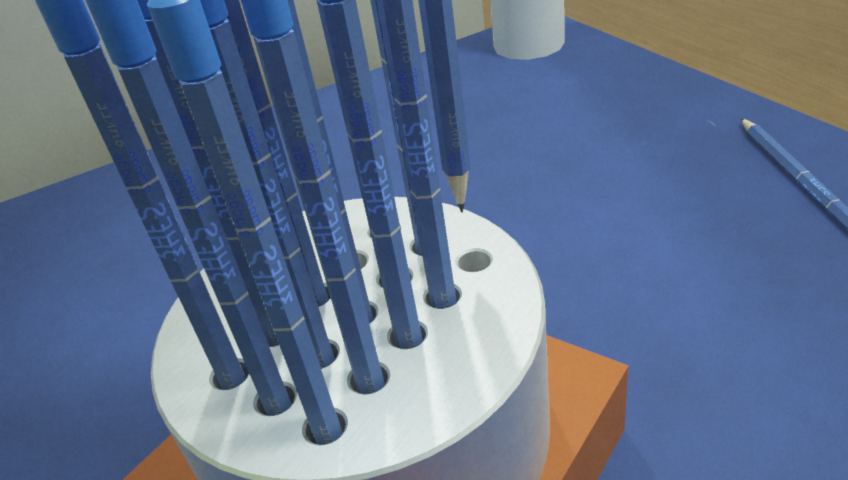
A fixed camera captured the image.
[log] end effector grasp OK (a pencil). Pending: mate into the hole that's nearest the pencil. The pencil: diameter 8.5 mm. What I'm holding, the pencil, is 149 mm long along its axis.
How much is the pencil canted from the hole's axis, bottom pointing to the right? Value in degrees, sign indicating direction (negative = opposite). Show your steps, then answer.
Bottom at (461, 212)
50 mm back along its center line: (442, 62)
If it were straight, that would be at (442, 62)
The difference has a component of 0.0 px to the left
At about 3.73 px/mm, that's 0.0 / 3.73 = 0.0 mm
Its top leans asin(0.0 / 50) = 0° that way
Answer: 0
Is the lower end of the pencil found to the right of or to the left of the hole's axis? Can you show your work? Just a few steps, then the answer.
Bottom at (461, 212), hole at (474, 259)
Gap along the axis ≈ 22.0 mm
Pushed straight in, it lands at (468, 265)
Its miss has a component of 5.9 px to the left
Scale that way ≈ 3.01 px/mm
Offset = 5.9 / 3.01 = 2.0 mm
Answer: Left
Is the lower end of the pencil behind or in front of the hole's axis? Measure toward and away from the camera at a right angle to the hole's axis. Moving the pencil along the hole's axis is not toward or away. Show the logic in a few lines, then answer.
Bottom at (461, 212), hole at (474, 259)
Gap along the axis ≈ 22.0 mm
Pushed straight in, it lands at (468, 265)
Its miss has a component of 5.0 px toward the viewer
Scale that way ≈ 1.94 px/mm
Offset = 5.0 / 1.94 = 2.6 mm
Answer: In front
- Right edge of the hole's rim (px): (490, 257)
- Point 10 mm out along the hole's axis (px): (471, 236)
